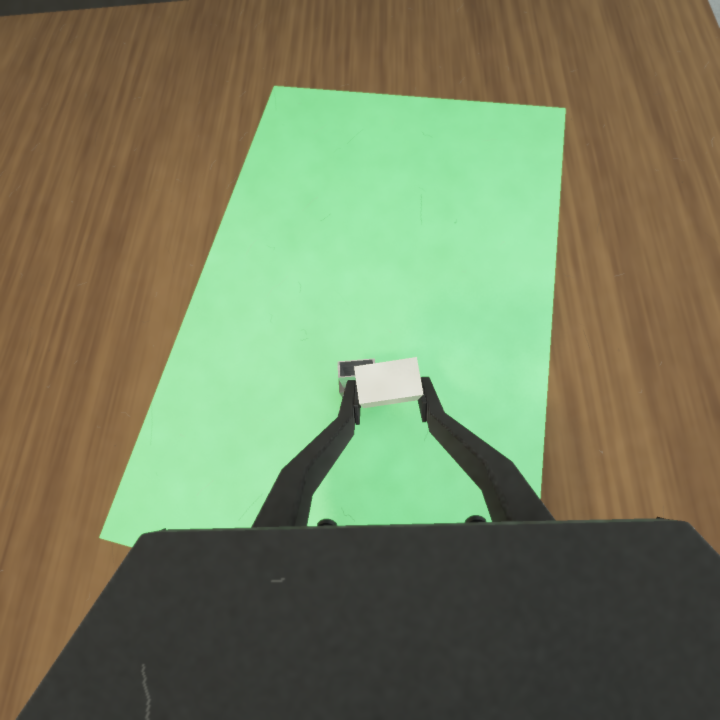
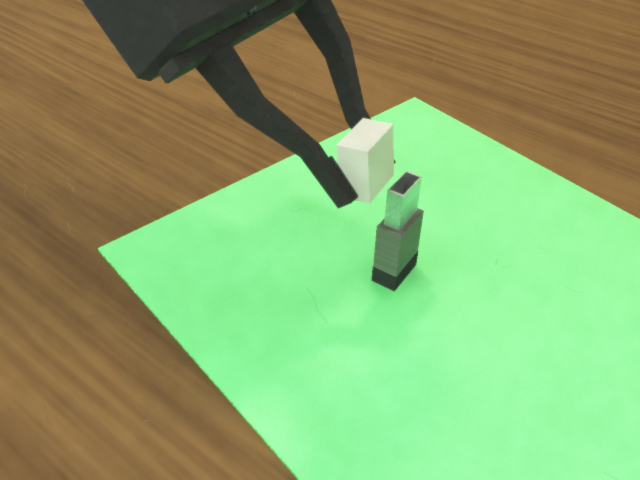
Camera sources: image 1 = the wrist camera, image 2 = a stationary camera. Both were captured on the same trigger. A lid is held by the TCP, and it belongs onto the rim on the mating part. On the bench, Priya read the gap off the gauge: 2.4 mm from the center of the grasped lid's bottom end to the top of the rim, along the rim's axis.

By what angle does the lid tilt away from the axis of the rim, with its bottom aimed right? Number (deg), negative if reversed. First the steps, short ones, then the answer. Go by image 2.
Bottom at [367, 185]
20 mm back along its center line: [365, 149]
If it were straight, that would be at [370, 151]
The difference has a component of 4.2 px left
At about 2.19 px/mm, that's 4.2 / 2.19 = 1.9 mm
Its top leans asin(1.9 / 20) = 5° that way, so its bottom points right
Answer: 5
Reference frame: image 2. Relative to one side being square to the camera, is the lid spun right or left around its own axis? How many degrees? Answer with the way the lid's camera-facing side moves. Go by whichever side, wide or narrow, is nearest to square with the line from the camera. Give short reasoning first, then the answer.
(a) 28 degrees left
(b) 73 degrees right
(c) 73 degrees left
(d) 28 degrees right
Across its bottom, its midline runs from [353, 182] to [382, 189]
Square to the camera, that would run from [351, 186] to [383, 185]
So it's rolled about 28° left
Answer: a
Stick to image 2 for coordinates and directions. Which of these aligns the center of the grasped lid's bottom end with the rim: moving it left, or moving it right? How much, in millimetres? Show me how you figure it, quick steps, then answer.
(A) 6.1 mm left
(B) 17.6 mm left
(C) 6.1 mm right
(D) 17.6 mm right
Bottom at [367, 185], rim at [404, 183]
Gap along the axis ≈ 2.4 mm
Pushed straight on, it lands at [367, 189]
Its miss has a component of 36.7 px left
Scale that way ≈ 2.08 px/mm
Offset = 36.7 / 2.08 = 17.6 mm
Answer: D
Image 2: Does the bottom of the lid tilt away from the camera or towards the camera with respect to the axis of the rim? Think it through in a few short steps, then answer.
Bottom at [367, 185]
20 mm back along its center line: [365, 149]
If it were straight, that would be at [370, 151]
The difference has a component of 1.2 px away from the camera
At about 1.26 px/mm, that's 1.2 / 1.26 = 1.0 mm
Its top leans asin(1.0 / 20) = 3° that way, so its bottom points towards the camera
Answer: towards
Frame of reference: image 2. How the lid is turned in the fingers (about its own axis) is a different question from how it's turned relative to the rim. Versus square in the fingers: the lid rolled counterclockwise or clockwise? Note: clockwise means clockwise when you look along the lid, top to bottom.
counterclockwise
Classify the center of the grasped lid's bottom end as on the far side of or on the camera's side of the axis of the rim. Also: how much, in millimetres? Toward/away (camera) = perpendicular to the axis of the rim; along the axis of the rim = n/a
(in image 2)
camera's side, 7.8 mm
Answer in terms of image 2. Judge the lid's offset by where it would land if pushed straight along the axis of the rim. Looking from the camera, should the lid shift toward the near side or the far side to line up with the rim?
Far side
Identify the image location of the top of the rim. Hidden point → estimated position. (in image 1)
[356, 368]
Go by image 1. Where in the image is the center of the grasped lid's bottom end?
[387, 388]
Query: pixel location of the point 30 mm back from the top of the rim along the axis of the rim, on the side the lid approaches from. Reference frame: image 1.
[350, 348]
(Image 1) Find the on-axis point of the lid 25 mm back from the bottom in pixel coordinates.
[388, 381]
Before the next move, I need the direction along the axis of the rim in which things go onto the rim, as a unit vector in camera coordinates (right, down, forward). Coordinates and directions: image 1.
[0.08, 0.30, 0.95]
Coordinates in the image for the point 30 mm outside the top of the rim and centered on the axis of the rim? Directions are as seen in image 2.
[411, 130]
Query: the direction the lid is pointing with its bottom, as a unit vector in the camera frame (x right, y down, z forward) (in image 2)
[0.09, 0.77, 0.63]
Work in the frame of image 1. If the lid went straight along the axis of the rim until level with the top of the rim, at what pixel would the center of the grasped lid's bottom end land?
[387, 389]
